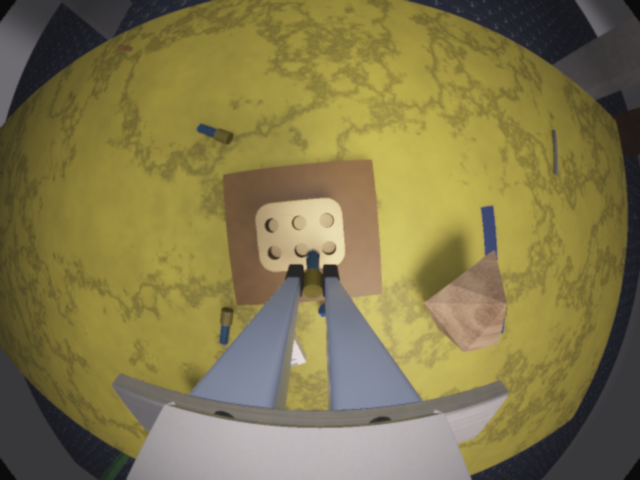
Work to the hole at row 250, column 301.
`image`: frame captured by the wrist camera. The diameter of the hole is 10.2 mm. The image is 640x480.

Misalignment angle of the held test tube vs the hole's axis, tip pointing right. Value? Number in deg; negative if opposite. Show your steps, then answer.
Tip at (313, 253)
30 mm back along its center line: (312, 284)
If it were straight, that would be at (312, 260)
The difference has a component of 0.5 px right
At about 1.77 px/mm, that's 0.5 / 1.77 = 0.3 mm
Its back end leans asin(0.3 / 30) = 1° that way, so its tip points left
So: -1

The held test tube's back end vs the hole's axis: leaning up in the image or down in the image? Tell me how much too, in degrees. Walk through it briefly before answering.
Tip at (313, 253)
30 mm back along its center line: (312, 284)
If it were straight, that would be at (312, 260)
The difference has a component of 25.7 px down in the image
At about 1.73 px/mm, that's 25.7 / 1.73 = 14.9 mm
Its back end leans asin(14.9 / 30) = 30° that way, so its tip points up in the image
So: down, 30°

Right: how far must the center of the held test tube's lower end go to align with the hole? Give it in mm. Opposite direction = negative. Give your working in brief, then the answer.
Tip at (313, 253), hole at (301, 250)
Gap along the axis ≈ 3.5 mm
Pushed straight in, it lands at (313, 252)
Its miss has a component of 11.6 px right
Scale that way ≈ 1.45 px/mm
Offset = 11.6 / 1.45 = 8.0 mm
So: -8.0
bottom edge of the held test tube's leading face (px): (313, 258)
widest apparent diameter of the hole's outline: 15 px
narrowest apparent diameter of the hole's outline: 15 px
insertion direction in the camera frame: [-0.01, -0.07, 1.00]
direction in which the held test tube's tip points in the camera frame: [-0.02, -0.56, 0.83]
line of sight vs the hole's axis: 8°
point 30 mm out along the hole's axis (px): (298, 256)
